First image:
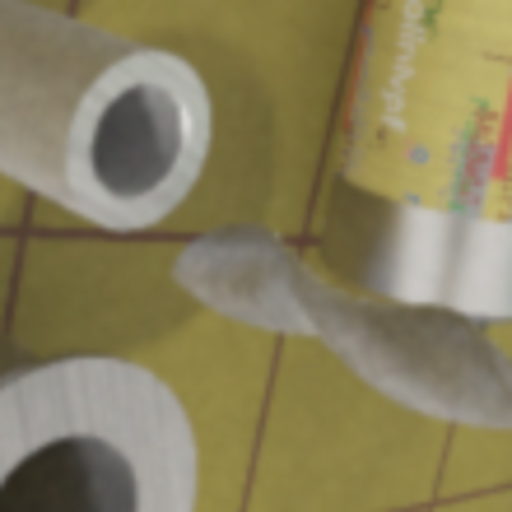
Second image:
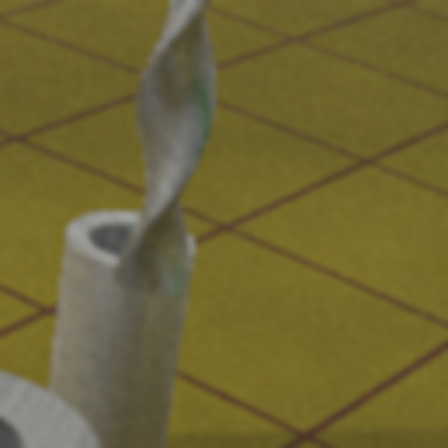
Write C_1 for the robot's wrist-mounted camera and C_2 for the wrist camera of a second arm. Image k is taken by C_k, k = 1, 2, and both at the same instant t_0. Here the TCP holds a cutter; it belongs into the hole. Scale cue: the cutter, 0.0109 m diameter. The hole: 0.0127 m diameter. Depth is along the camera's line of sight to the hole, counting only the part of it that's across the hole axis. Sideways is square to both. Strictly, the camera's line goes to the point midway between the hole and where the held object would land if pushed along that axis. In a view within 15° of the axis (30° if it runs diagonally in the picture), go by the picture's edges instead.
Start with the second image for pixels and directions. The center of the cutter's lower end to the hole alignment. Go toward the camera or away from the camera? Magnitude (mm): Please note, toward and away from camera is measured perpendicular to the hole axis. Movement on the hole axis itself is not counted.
17 mm away
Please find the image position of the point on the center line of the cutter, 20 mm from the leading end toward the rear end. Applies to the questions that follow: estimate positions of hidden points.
(168, 157)
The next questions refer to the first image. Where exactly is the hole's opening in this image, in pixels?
(140, 141)
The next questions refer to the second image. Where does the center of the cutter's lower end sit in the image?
(150, 285)
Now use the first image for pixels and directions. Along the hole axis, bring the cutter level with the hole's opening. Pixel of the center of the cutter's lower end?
(201, 249)
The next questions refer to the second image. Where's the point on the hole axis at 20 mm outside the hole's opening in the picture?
(146, 117)
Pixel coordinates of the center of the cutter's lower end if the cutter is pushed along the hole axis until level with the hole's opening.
(149, 292)
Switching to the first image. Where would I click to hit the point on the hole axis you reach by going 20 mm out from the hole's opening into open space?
(265, 196)
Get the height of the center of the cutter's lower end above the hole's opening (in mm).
1
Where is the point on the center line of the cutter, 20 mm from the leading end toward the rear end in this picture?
(331, 311)
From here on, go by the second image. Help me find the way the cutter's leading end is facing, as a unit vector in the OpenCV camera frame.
[-0.07, 0.83, 0.55]
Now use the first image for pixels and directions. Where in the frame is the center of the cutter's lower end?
(208, 252)
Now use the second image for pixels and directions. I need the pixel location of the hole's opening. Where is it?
(130, 239)
